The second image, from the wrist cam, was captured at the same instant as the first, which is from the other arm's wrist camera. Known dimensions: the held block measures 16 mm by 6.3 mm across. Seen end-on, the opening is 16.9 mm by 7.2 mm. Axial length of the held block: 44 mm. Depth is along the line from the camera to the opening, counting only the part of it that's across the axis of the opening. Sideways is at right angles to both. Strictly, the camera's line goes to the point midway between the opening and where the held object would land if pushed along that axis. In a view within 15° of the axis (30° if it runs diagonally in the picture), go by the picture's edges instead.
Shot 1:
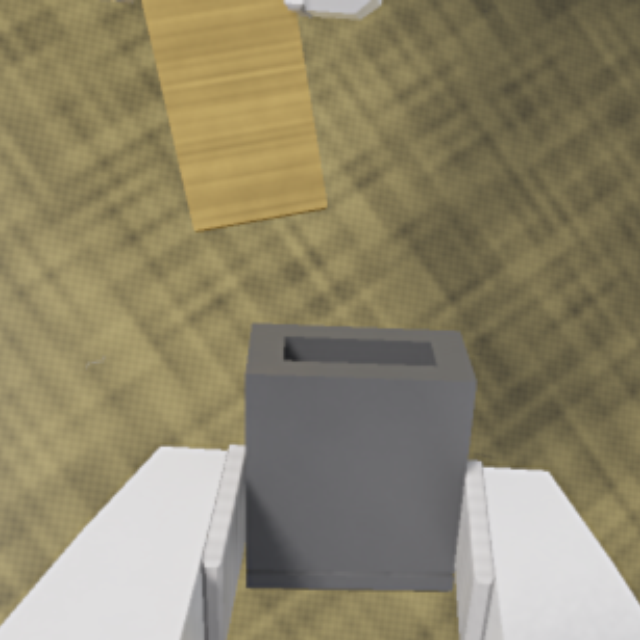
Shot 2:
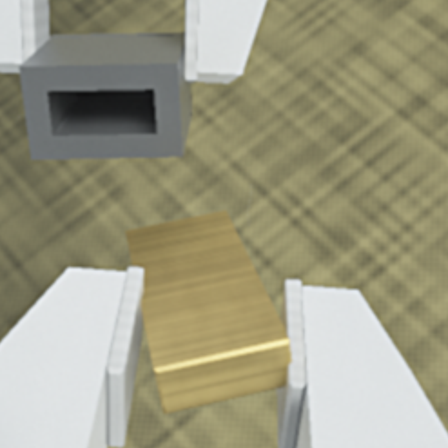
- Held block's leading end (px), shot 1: x=259, y=215
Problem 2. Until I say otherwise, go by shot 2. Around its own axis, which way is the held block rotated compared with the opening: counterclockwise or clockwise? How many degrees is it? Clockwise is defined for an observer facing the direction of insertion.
Counterclockwise, 6.8°
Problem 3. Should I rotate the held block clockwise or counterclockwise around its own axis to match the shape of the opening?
Clockwise
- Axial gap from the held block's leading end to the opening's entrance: 10.0 mm
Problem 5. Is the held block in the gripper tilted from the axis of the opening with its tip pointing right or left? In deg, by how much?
Left, 10.5°
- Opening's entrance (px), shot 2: x=102, y=112
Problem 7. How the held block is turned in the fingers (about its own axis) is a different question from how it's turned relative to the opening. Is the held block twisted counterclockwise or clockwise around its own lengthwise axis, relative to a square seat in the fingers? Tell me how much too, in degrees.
Counterclockwise, 13.0°
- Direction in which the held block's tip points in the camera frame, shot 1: [0.13, 0.86, 0.50]
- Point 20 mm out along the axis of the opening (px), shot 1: x=369, y=170
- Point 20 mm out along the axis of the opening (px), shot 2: x=82, y=149
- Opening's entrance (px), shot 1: x=359, y=351
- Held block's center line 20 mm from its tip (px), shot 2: x=197, y=291
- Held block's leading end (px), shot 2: x=179, y=237
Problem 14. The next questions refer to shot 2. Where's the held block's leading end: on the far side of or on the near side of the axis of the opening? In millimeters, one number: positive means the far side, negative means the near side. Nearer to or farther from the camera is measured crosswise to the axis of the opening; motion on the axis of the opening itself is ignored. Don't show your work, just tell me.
11.8
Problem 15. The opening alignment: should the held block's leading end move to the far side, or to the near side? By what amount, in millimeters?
Near side, 11.8 mm
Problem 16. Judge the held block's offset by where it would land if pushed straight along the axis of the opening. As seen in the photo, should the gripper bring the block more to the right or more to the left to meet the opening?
It should bring it more to the left.
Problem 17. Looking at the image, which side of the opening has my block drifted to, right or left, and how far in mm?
Right, 17.6 mm
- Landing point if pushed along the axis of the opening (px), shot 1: x=259, y=294
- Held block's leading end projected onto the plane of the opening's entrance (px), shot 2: x=183, y=215
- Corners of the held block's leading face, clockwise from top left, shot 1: x=193, y=220, x=321, y=197, x=328, y=209, x=194, y=233
